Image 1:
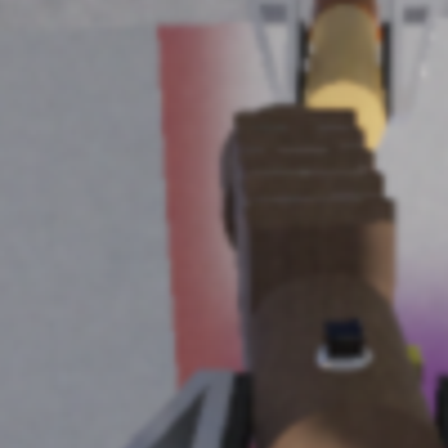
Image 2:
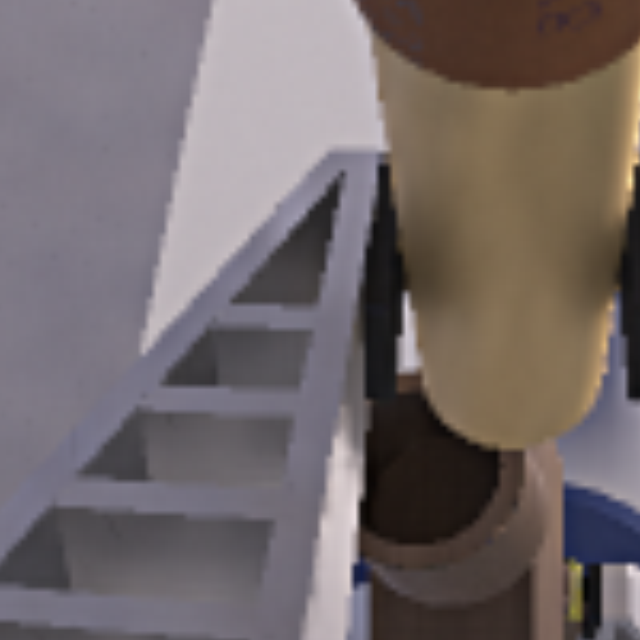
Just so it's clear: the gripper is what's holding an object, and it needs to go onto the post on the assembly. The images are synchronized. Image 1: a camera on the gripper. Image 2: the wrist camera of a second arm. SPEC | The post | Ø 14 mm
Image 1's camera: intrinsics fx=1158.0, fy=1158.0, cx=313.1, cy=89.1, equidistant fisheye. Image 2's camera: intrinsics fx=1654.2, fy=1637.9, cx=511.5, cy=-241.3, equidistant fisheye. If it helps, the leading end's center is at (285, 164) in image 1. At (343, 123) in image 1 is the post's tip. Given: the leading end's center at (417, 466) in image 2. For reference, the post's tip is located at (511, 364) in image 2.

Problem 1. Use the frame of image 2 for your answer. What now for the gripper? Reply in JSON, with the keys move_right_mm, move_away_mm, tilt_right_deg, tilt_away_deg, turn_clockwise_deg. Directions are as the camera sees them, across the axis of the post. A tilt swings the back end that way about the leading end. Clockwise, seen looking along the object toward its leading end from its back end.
{"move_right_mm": 8.6, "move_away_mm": 0.9, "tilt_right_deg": -7, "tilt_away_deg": 1, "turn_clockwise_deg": 0}
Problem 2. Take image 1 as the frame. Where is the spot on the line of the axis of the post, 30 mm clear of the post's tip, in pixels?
(342, 189)
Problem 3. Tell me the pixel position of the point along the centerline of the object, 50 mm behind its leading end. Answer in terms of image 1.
(320, 327)
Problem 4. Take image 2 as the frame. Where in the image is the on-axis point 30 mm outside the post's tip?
(511, 464)
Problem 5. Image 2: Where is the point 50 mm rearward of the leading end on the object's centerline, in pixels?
(494, 572)
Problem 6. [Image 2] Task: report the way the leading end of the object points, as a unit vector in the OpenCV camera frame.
[-0.13, -0.64, -0.76]
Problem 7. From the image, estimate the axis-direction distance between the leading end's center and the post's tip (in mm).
24.6 mm
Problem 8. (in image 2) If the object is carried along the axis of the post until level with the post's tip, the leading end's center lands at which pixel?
(400, 384)
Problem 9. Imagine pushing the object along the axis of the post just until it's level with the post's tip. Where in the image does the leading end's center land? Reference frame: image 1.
(293, 112)
